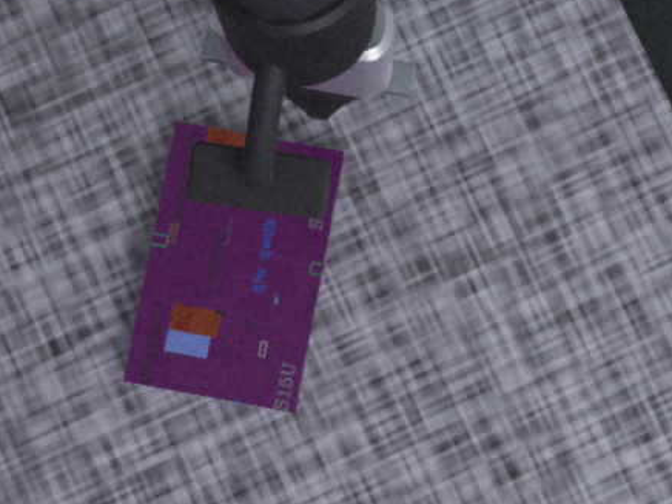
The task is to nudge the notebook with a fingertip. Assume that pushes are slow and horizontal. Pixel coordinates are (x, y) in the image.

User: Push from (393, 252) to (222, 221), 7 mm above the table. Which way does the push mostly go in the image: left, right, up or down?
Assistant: left

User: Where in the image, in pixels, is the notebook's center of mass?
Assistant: (235, 267)

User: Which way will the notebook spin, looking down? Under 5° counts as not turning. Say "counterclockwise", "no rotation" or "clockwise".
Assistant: counterclockwise
